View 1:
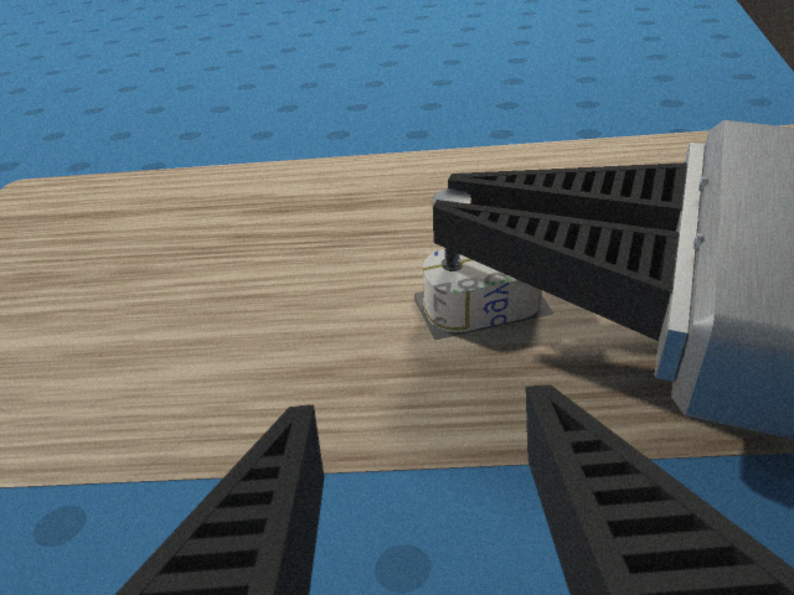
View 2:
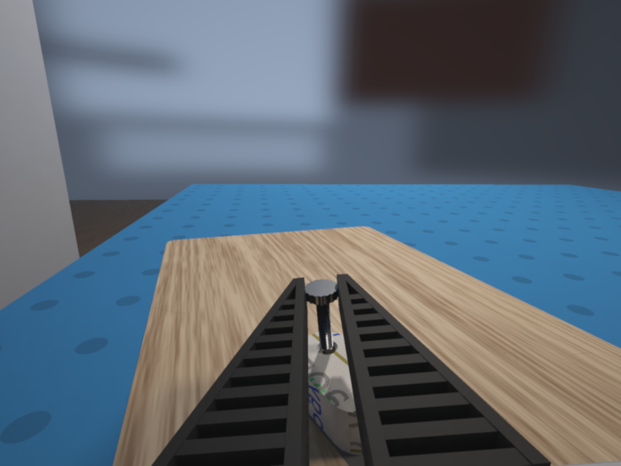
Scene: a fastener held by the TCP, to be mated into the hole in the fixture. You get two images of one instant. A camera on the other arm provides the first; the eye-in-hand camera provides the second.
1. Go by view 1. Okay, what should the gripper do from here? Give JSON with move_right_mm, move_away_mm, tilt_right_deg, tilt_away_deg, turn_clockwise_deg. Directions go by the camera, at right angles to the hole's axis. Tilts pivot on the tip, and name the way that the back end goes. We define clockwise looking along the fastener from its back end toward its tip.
{"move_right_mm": 0.3, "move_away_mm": 0.3, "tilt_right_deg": 0, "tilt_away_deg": 0, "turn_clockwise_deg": 0}
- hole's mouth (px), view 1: [452, 264]
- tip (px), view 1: [451, 264]
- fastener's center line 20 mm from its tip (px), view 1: [451, 222]
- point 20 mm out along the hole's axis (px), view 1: [452, 222]
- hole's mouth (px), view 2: [327, 347]
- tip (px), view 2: [326, 346]
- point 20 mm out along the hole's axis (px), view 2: [324, 309]
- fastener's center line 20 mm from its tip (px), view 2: [323, 308]
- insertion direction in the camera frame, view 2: [0.09, 0.94, 0.34]
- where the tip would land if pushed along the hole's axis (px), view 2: [326, 346]
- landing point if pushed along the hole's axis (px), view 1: [451, 264]
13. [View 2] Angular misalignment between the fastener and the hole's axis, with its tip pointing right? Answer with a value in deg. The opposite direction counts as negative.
0
